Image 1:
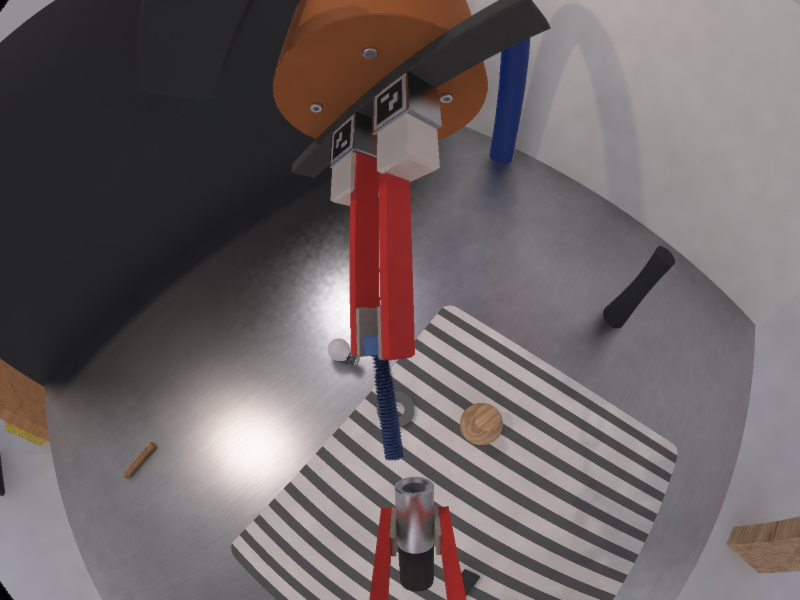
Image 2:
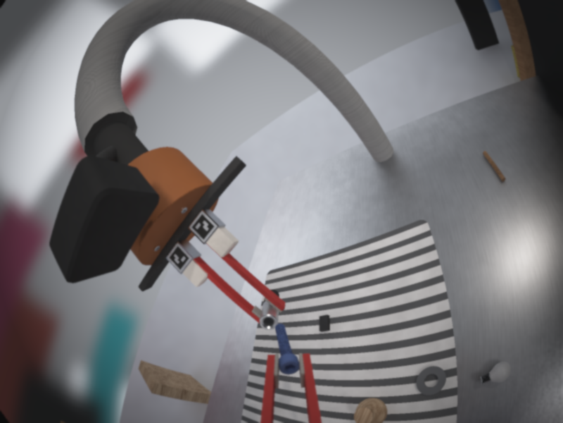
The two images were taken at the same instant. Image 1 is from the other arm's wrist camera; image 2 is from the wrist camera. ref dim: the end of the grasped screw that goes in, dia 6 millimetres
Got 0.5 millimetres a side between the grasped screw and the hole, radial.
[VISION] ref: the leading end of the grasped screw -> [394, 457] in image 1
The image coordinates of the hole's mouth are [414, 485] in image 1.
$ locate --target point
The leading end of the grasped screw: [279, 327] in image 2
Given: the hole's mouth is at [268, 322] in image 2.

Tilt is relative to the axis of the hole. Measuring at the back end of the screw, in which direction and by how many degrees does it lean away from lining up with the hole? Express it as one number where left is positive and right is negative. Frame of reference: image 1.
+5.3°
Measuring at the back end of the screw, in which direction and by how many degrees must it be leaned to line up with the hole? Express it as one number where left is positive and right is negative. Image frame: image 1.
-5.3°
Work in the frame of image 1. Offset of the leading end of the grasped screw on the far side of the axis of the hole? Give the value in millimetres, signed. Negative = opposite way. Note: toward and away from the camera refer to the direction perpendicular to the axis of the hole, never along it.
+5
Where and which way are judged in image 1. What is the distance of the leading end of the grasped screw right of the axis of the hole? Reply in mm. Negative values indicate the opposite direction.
-6
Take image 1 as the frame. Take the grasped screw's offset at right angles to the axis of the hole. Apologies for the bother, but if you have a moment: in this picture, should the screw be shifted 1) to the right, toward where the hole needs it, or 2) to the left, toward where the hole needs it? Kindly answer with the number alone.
1
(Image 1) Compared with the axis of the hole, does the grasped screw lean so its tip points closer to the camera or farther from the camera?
Closer
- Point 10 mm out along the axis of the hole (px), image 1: [413, 456]
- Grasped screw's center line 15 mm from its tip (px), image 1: [387, 410]
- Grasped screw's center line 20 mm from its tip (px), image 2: [284, 346]
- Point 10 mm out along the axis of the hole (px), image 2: [267, 331]
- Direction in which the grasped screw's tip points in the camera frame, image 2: [-0.15, -0.01, 0.99]
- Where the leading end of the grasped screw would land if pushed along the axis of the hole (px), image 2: [280, 321]
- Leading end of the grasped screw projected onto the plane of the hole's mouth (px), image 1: [395, 478]
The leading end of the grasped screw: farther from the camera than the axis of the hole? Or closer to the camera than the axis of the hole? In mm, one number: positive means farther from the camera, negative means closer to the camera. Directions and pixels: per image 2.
-2
